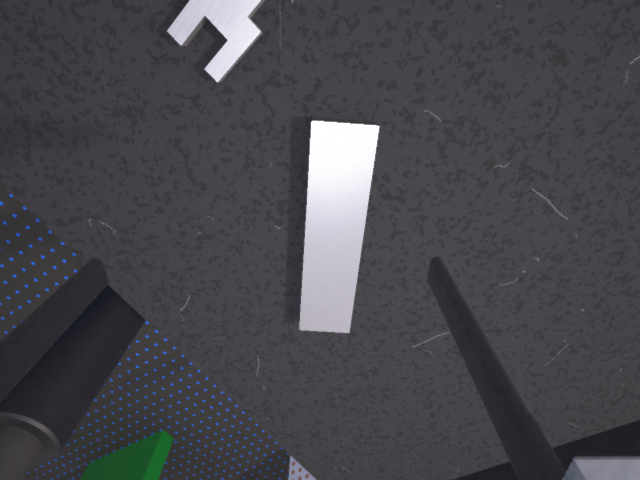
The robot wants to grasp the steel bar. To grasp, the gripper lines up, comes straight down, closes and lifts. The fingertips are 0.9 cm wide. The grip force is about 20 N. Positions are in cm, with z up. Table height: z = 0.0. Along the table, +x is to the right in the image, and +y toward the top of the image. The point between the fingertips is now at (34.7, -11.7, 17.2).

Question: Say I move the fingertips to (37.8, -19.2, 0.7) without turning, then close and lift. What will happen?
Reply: It's held firmly, and lifts cleanly.

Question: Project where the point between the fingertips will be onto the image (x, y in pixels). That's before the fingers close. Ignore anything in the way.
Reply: (340, 237)

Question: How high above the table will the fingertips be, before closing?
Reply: 0.7 cm

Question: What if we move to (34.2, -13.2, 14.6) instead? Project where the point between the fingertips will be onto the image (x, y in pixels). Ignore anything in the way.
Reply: (265, 265)

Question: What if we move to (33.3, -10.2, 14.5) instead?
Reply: (233, 187)

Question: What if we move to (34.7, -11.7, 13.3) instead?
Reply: (280, 214)

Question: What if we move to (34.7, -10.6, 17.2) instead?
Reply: (264, 233)
